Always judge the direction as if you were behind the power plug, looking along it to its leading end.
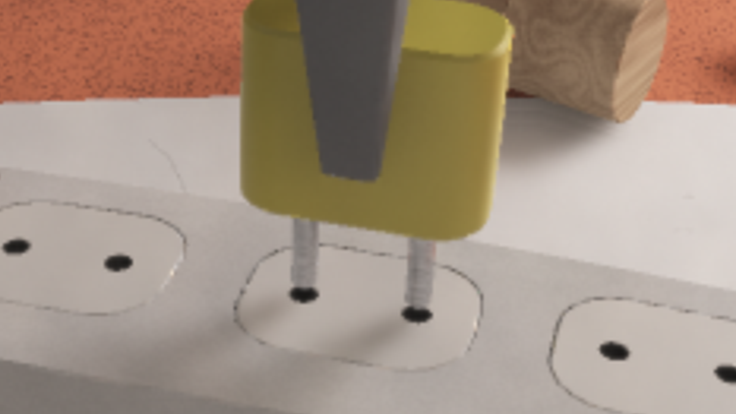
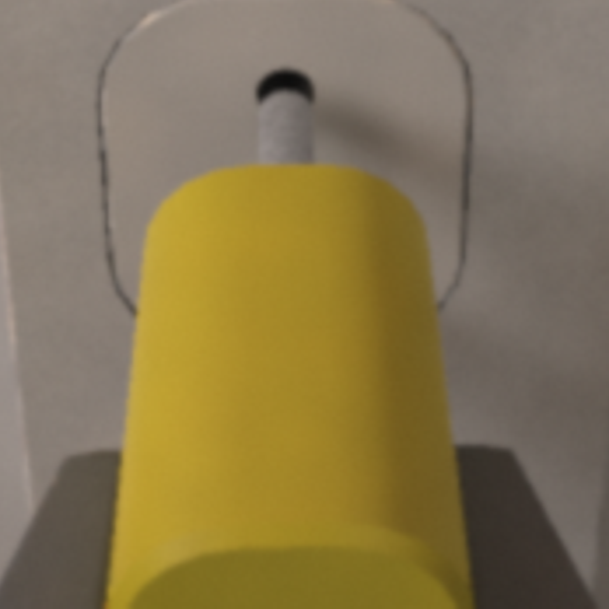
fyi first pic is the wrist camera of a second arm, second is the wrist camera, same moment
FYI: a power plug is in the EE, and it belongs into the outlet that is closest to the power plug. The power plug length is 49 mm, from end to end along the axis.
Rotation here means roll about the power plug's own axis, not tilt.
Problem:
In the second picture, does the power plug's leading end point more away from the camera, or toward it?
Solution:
Away
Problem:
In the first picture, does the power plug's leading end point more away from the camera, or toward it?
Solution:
Away
